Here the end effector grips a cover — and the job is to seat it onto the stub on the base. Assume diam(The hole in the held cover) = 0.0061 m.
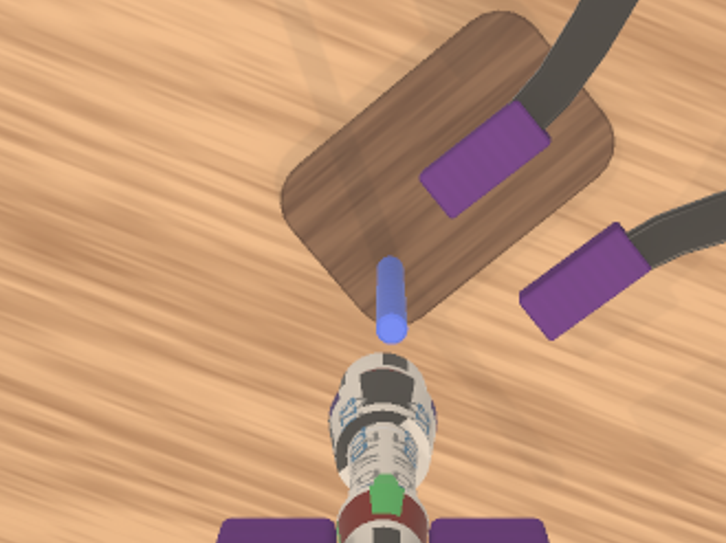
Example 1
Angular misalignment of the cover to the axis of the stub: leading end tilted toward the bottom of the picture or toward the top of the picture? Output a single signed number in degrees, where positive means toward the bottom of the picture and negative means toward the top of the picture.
0
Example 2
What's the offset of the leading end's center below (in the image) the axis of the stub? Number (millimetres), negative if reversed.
-9
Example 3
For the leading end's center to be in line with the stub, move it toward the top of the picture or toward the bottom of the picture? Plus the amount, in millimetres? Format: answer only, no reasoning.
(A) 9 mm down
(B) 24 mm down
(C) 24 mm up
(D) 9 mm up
A
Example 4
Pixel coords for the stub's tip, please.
(391, 329)
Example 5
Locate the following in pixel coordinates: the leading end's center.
(382, 393)
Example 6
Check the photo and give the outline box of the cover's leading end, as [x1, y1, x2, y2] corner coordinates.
[338, 351, 426, 435]
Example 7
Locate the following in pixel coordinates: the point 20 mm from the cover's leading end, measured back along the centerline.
(382, 454)
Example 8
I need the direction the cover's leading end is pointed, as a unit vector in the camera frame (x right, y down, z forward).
[0.00, -0.19, 0.98]
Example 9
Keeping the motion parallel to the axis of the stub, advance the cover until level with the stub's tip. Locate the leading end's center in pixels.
(382, 281)
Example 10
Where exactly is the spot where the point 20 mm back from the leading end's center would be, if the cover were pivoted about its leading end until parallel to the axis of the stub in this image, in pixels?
(382, 454)
